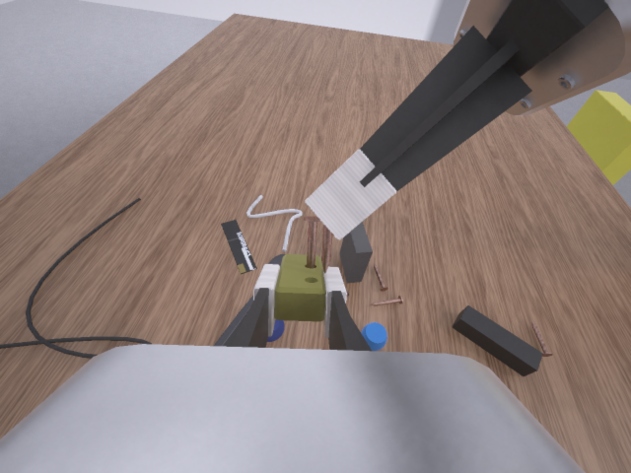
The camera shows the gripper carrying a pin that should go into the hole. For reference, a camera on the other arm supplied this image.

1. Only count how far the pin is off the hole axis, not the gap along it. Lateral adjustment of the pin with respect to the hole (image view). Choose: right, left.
Left
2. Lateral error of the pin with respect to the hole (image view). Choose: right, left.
Right
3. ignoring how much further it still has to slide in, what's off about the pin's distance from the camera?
it's too far
